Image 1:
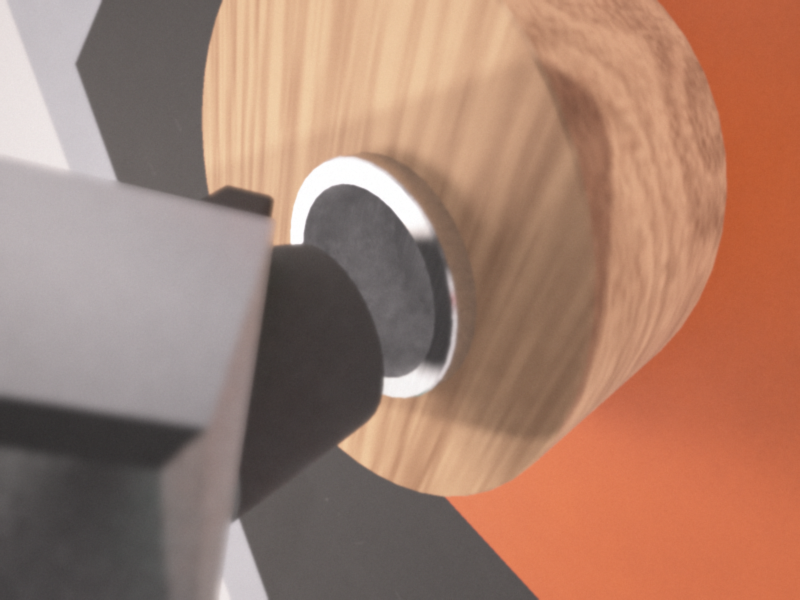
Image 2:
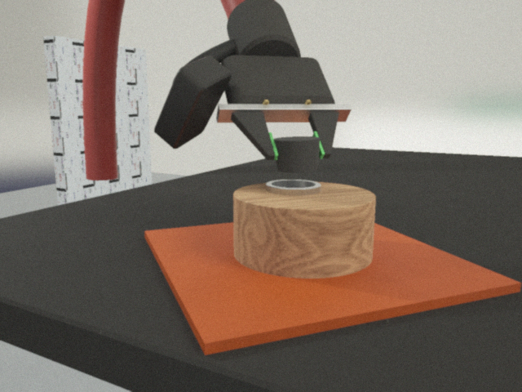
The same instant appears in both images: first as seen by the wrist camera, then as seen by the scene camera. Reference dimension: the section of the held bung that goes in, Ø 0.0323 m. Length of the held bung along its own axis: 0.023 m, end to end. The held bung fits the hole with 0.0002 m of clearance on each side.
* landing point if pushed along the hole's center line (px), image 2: (296, 182)
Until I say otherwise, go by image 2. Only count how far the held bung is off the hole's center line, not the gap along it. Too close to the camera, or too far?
Too far.
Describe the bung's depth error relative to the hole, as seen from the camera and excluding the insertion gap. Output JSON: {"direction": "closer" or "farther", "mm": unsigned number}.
{"direction": "farther", "mm": 4.7}
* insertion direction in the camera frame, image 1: [0.72, -0.31, 0.62]
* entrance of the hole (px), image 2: (293, 183)
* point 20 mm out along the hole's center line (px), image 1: (249, 327)
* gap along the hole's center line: 9.9 mm
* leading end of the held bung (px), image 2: (297, 169)
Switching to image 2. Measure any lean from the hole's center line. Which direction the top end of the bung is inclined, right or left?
It is inclined to the left.
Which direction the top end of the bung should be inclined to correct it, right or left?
It should be inclined to the right.
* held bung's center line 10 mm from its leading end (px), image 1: (260, 360)
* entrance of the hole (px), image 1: (360, 284)
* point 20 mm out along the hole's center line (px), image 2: (293, 156)
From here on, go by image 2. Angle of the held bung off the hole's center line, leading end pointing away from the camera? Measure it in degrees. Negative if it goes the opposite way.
1
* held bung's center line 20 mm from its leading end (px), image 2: (296, 142)
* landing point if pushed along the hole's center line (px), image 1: (368, 316)
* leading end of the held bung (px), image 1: (318, 337)
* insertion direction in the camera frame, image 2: [0.00, 0.98, 0.20]
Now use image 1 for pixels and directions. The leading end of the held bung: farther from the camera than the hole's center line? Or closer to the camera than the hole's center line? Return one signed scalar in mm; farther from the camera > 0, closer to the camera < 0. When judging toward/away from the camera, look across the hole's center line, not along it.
1.4
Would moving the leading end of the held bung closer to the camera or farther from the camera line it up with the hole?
closer
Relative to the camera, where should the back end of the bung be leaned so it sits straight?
Away from the camera
